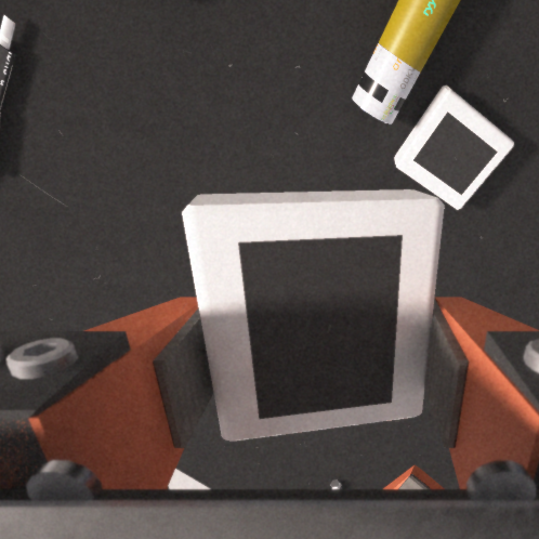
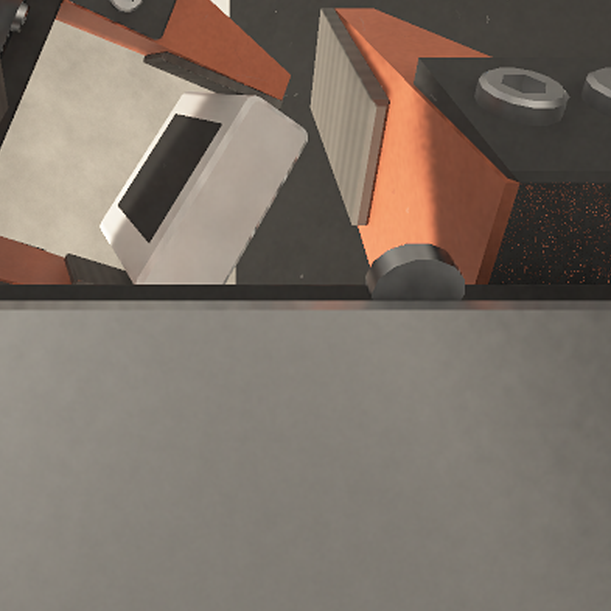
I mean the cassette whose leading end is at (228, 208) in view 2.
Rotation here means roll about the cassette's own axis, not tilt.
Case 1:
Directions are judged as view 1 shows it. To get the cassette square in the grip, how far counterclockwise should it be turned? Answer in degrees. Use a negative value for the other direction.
-12
